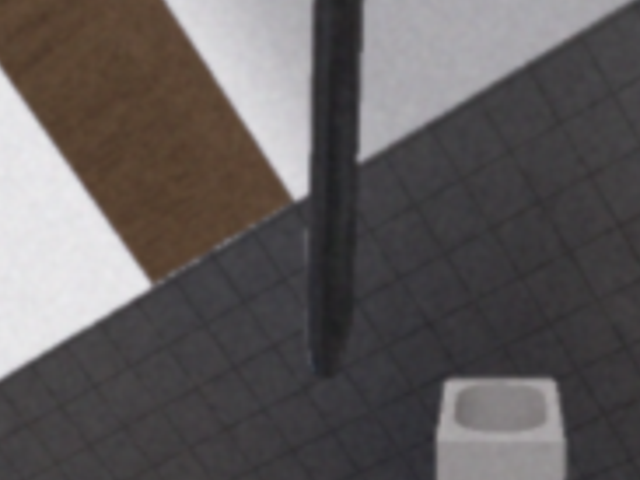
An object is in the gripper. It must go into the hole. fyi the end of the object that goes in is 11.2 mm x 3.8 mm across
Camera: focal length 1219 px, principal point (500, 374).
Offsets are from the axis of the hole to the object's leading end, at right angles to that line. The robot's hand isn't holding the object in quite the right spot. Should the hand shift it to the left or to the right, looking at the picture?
It should shift it to the right.
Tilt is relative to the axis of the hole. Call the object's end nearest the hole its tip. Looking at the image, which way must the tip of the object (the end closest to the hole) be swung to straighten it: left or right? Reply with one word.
right
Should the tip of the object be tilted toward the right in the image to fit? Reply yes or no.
yes
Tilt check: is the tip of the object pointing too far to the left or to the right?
left
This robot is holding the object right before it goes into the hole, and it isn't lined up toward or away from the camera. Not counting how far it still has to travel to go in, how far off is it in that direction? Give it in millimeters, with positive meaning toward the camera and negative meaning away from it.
-1.7 mm
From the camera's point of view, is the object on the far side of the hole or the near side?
The far side
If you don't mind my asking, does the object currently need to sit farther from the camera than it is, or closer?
closer
